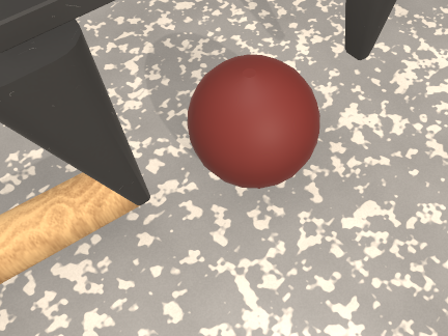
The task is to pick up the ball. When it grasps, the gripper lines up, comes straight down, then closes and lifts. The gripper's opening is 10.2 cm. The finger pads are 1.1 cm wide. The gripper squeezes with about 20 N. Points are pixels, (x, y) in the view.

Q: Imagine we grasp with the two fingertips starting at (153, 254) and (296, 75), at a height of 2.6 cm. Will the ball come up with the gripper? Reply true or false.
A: true
